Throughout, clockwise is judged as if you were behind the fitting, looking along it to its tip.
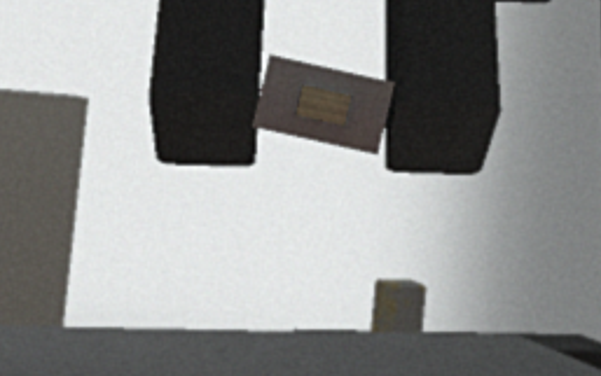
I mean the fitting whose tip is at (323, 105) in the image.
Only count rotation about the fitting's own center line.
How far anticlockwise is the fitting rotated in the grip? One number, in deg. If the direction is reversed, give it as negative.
10

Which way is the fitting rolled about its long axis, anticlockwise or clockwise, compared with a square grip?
Anticlockwise
